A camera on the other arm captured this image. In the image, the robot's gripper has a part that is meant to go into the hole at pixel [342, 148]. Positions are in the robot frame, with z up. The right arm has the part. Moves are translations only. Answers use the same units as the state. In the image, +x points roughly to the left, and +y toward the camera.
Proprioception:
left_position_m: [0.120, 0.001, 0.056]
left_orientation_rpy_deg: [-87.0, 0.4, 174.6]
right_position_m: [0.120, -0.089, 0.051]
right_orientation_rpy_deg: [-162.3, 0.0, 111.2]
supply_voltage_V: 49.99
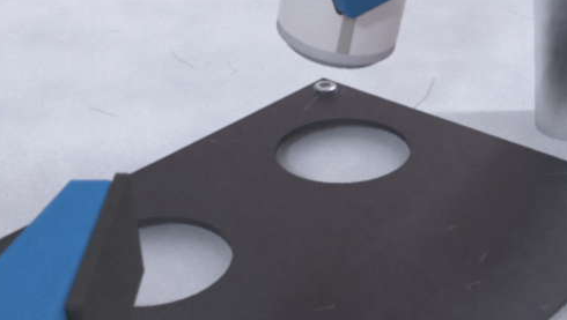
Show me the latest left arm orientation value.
[-87.0, 0.4, 174.6]

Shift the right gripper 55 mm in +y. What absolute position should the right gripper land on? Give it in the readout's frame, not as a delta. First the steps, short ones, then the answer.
Now at [0.120, -0.089, 0.051]
Move by [0.000, 0.055, 0.000]
x: 0.120 + 0.000 = 0.120
y: -0.089 + 0.055 = -0.034
z: 0.051 + 0.000 = 0.051
Answer: [0.120, -0.034, 0.051]
